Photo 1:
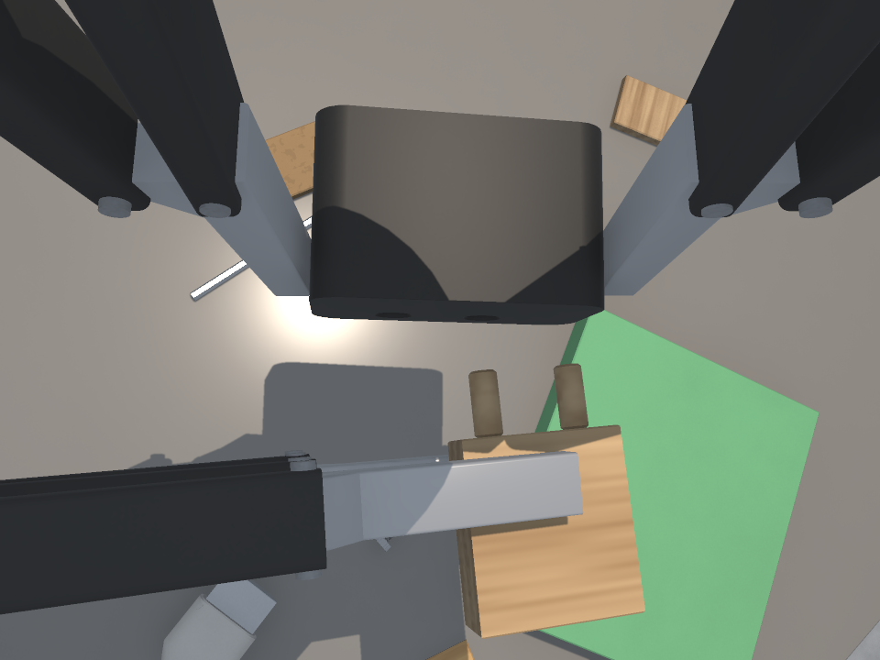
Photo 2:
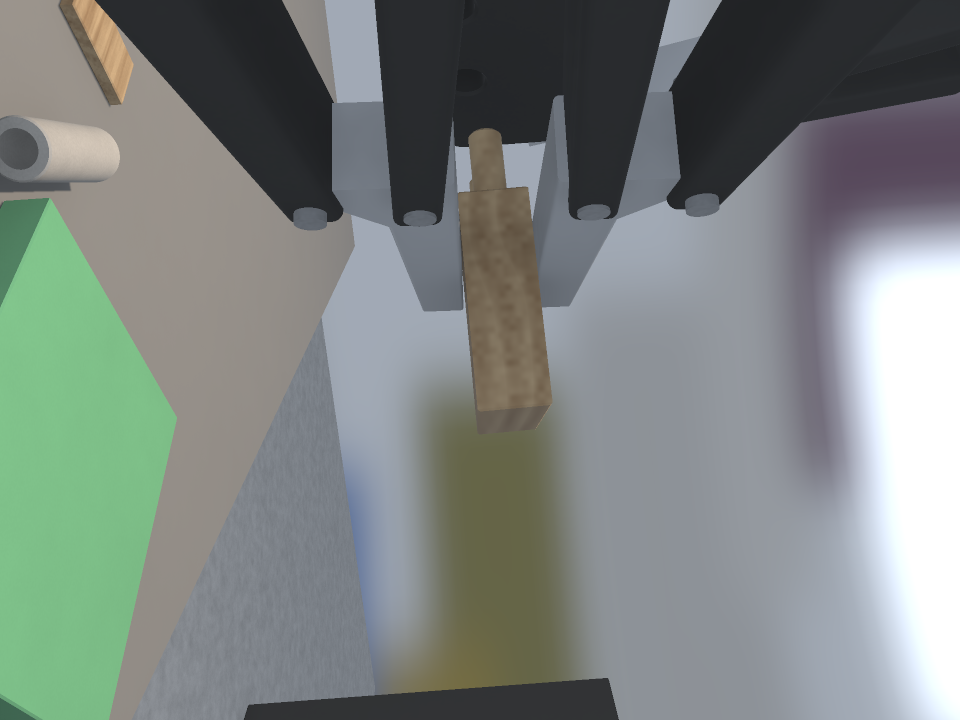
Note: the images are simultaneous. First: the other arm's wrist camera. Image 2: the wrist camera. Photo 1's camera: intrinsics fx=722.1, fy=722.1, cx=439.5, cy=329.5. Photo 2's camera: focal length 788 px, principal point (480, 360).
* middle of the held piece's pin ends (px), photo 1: (525, 368)
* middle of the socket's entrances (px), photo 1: (437, 316)
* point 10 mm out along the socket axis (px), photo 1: (437, 358)
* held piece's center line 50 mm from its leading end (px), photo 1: (550, 589)
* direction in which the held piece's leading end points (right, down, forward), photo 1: [-0.10, -0.98, 0.16]
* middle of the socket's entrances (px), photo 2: (460, 48)
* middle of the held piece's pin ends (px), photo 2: (483, 158)
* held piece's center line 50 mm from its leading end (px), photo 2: (507, 388)
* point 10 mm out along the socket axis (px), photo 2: (461, 92)
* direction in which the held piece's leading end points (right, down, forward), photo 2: [-0.09, -0.98, 0.20]
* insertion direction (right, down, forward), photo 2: [-0.03, -0.96, 0.29]
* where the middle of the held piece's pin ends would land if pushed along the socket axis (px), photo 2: (482, 110)
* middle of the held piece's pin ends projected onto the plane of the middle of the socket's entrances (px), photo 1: (524, 318)
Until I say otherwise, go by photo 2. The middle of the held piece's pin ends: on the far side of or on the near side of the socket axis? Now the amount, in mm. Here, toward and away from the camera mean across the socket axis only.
far side, 20.3 mm
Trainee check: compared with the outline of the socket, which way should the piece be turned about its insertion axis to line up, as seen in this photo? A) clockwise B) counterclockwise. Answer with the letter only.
B
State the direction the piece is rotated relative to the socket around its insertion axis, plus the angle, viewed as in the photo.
clockwise, 5°
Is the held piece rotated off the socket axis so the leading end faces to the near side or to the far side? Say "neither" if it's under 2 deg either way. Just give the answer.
near side
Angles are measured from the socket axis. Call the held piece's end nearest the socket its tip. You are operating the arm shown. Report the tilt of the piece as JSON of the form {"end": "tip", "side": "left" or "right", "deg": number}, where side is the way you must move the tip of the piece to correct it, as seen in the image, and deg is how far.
{"end": "tip", "side": "right", "deg": 4}
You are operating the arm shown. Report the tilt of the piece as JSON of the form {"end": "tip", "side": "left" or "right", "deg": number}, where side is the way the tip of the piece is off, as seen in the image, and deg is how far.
{"end": "tip", "side": "left", "deg": 4}
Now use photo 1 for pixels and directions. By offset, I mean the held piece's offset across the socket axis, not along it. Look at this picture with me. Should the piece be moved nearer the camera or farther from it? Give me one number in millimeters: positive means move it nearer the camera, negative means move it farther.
+1.6 mm
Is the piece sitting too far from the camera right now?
Yes
